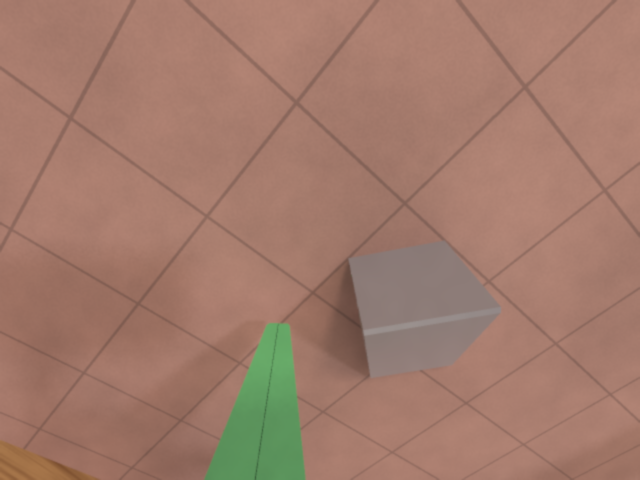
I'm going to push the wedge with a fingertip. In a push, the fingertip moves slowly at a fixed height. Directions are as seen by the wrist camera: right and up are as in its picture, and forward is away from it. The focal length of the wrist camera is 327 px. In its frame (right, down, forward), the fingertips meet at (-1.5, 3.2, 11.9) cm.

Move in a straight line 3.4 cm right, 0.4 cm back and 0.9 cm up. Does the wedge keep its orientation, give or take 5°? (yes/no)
no

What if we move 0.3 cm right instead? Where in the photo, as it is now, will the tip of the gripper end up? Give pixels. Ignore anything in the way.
(285, 327)
